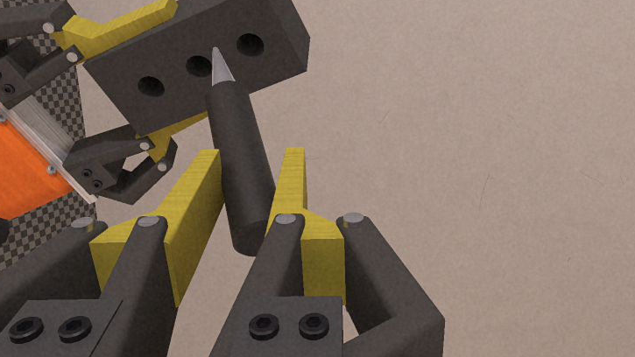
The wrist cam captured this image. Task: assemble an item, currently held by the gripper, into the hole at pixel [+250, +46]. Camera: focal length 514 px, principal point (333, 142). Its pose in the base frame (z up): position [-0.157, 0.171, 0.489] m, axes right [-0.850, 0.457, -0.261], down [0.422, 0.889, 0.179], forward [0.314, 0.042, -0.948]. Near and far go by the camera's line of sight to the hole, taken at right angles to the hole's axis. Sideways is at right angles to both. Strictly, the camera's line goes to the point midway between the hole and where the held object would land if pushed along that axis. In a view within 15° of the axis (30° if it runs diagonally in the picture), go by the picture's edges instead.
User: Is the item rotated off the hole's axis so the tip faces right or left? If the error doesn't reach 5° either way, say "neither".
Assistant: left
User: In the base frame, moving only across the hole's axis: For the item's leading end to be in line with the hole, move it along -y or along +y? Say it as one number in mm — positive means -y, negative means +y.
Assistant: -8
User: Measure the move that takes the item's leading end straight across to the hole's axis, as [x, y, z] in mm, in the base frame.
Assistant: [-10.8, 7.6, -4.2]
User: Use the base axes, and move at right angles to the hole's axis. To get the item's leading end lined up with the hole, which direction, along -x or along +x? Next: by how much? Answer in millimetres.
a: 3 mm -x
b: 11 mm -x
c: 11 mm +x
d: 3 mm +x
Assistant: b
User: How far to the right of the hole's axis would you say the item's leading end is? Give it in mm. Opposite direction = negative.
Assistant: -13
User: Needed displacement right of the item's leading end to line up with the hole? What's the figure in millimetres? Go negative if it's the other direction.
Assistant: 13
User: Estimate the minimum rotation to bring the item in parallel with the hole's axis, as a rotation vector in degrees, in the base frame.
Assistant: [15, 9, -5]
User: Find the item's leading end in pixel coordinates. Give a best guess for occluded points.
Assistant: (215, 49)
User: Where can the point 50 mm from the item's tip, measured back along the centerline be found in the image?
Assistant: (233, 124)
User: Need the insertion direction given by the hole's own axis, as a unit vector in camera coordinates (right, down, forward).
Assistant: [0.01, -0.59, 0.81]
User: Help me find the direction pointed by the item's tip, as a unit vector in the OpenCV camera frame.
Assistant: [-0.29, -0.66, 0.69]
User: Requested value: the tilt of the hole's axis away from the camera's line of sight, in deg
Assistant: 27°
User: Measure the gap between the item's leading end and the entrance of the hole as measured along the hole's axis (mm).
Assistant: 7 mm
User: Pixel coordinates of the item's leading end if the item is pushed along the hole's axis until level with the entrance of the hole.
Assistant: (218, 42)
